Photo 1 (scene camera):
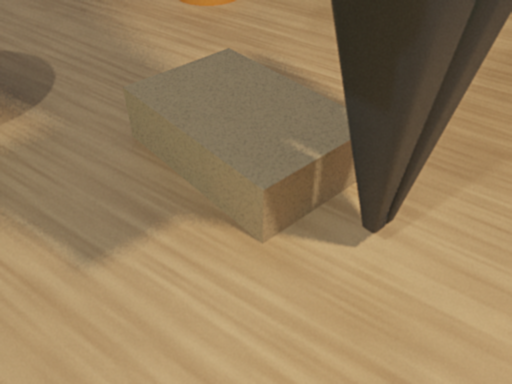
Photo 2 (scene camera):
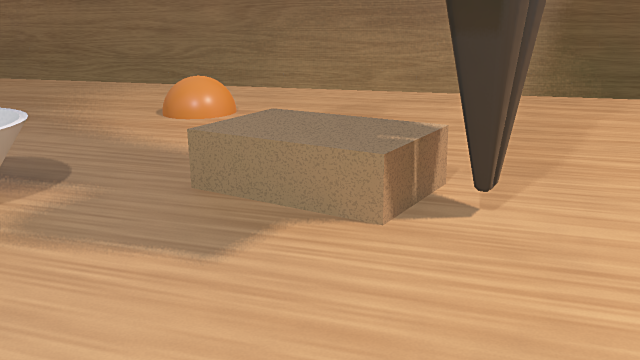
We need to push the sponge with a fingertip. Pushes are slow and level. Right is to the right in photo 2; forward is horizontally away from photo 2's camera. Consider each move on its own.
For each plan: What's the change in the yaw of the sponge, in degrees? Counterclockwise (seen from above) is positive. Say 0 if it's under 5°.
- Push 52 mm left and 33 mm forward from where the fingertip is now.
0
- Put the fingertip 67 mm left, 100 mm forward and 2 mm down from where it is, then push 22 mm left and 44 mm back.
30
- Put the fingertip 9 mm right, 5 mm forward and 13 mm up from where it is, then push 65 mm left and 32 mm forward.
0
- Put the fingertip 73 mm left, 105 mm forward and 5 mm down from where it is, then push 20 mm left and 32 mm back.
23
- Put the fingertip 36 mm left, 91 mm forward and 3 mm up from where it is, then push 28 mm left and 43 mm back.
0
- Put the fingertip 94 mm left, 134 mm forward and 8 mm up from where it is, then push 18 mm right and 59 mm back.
13
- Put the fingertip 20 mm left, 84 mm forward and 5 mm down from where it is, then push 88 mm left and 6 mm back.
25
